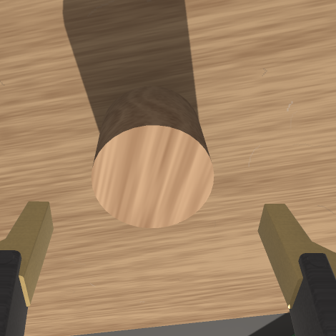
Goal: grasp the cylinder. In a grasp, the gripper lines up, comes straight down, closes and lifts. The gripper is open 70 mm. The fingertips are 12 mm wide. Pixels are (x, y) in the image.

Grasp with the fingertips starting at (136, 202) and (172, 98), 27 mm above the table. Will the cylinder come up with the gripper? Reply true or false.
true
